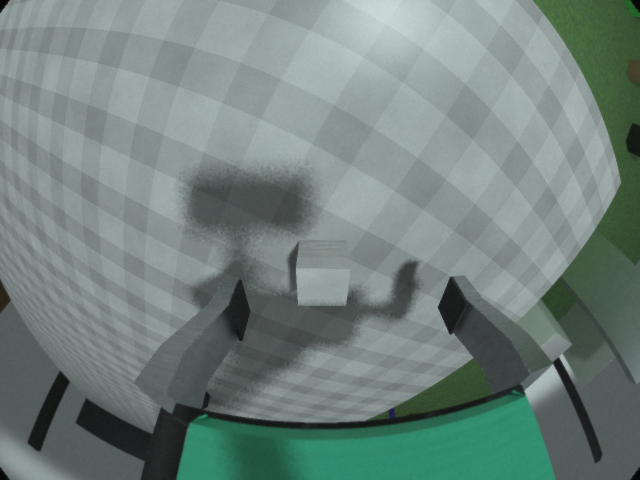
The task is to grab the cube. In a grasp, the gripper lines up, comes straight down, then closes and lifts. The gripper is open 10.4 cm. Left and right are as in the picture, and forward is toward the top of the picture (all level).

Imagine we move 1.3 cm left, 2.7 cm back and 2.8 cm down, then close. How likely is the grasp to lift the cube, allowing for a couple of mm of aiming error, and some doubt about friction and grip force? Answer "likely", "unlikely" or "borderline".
borderline

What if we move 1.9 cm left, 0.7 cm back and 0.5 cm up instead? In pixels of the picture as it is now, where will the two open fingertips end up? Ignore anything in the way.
[214, 308] and [411, 309]

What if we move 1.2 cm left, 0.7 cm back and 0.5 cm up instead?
[225, 310] and [422, 309]

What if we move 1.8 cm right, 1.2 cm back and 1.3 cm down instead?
[286, 296] and [454, 290]

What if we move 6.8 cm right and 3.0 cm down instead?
[371, 261] and [503, 256]

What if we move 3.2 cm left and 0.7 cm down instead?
[197, 283] and [385, 286]
